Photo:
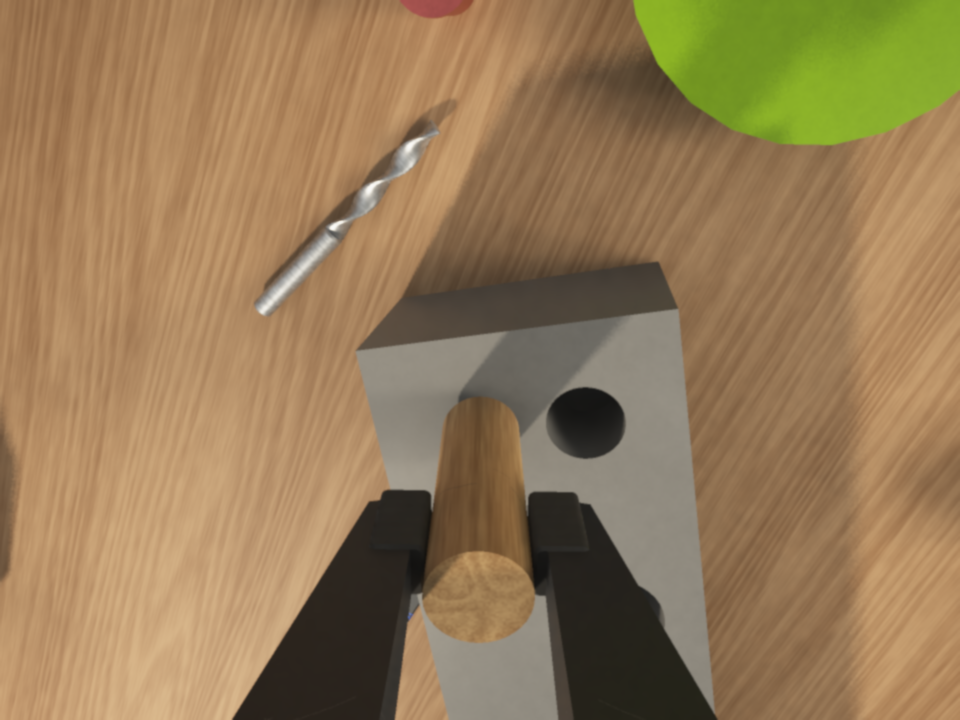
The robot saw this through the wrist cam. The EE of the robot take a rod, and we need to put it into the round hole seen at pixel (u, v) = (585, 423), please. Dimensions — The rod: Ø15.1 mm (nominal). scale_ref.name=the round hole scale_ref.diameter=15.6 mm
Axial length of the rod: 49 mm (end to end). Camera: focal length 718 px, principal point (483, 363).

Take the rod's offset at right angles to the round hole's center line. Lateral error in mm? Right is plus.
-20.1 mm
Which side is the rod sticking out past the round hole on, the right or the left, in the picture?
left
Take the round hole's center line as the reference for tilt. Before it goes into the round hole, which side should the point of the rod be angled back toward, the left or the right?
It should be angled back toward the right.
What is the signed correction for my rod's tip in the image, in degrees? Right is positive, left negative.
7°
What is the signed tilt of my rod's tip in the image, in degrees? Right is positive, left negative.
-7°
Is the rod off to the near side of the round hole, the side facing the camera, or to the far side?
far
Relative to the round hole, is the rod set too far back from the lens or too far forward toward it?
Too far back from the lens, 4.2 mm.
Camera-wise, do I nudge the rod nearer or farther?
nearer
